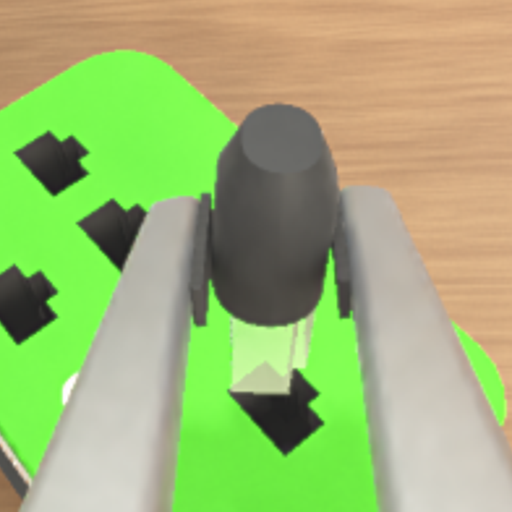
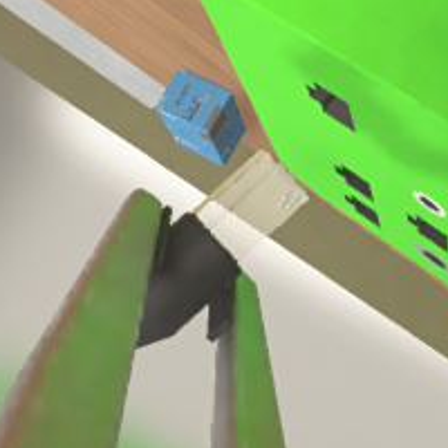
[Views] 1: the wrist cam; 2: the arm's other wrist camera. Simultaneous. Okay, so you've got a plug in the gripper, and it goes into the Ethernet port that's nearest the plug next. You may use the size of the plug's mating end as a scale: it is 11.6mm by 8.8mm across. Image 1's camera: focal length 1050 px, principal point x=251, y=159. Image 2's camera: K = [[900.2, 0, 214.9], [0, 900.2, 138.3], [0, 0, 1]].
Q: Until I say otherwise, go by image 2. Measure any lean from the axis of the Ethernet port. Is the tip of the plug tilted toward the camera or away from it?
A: toward

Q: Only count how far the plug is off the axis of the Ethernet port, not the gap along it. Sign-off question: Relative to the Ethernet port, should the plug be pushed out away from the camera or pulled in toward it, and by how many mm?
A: In toward the camera, 1.5 mm

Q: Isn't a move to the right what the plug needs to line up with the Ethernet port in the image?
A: No

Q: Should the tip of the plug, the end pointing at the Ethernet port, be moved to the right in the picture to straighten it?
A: No

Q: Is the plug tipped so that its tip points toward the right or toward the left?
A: Its tip points toward the right.

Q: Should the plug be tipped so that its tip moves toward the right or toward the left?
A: Its tip should move toward the left.
